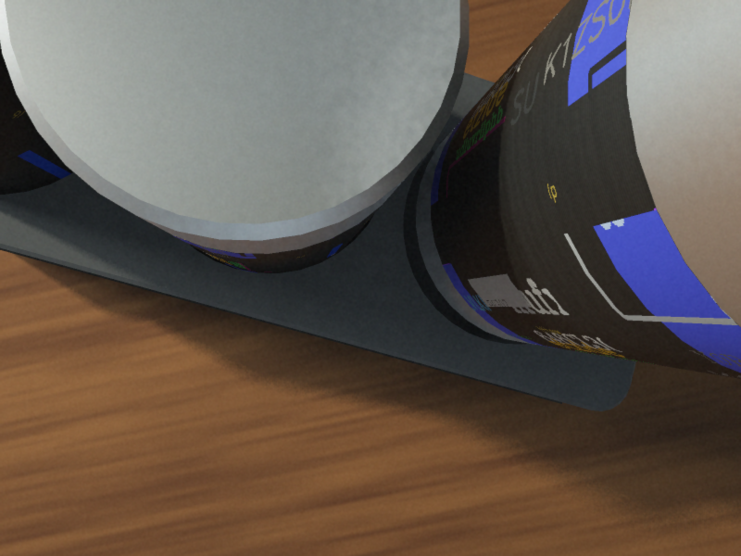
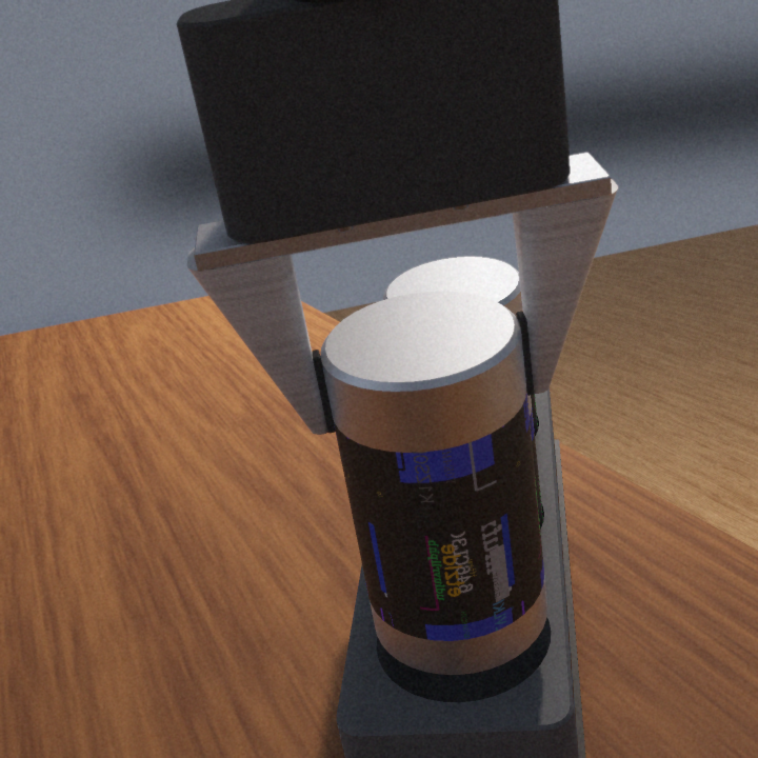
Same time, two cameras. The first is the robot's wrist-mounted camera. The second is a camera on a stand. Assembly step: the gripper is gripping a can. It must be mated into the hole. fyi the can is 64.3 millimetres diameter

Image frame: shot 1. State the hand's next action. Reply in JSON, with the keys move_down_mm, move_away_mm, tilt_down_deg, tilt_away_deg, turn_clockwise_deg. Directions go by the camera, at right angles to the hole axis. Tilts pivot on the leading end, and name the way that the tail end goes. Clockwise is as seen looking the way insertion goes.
{"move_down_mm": 0.4, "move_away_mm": -0.2, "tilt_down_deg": 0, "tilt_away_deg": 0, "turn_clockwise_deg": 0}

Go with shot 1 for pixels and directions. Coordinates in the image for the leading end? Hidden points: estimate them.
[532, 221]

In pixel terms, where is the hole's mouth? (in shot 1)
[516, 228]

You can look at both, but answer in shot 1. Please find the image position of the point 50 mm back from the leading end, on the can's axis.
[647, 181]

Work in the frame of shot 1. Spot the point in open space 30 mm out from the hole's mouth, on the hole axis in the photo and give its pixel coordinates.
[566, 211]

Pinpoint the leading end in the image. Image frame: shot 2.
[460, 614]

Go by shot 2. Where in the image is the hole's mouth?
[462, 636]

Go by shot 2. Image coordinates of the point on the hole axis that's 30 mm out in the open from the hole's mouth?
[453, 574]

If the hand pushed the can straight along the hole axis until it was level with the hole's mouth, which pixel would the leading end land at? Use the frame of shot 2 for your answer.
[463, 635]

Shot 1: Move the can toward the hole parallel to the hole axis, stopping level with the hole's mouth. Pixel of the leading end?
[517, 226]

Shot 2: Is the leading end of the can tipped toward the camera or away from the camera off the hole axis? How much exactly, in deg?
0°

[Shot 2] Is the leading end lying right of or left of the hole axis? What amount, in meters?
right, 0.0004 m
